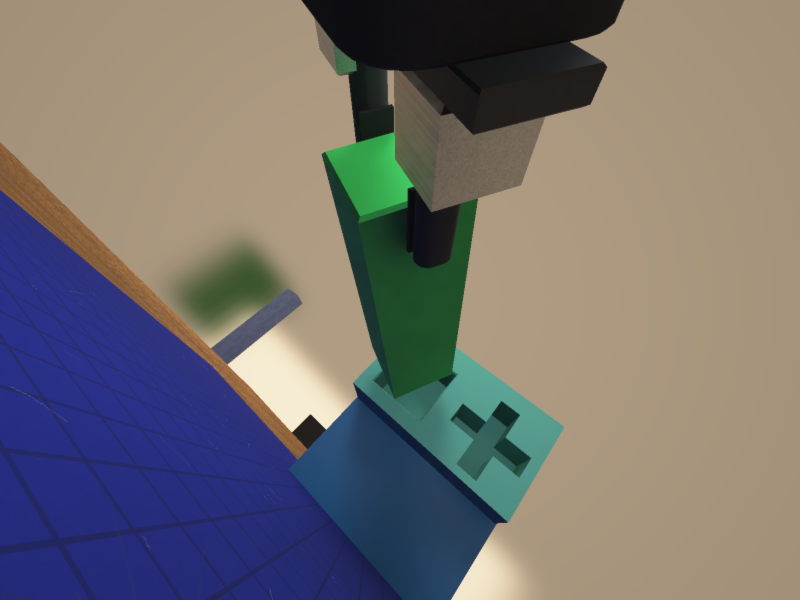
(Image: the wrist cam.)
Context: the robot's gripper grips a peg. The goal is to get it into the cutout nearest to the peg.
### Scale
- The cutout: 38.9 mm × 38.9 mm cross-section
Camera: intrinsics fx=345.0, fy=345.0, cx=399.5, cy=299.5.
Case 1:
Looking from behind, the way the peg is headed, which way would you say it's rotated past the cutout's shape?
Clockwise.

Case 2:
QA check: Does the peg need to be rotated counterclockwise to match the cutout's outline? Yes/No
Yes

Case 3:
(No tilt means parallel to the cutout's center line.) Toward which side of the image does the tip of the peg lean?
Right

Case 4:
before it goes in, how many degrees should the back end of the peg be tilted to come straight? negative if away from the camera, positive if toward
+1.9°

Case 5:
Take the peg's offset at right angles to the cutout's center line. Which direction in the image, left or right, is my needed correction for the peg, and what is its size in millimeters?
Right, 3.7 mm

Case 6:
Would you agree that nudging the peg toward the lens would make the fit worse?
No

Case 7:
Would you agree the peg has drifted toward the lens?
No
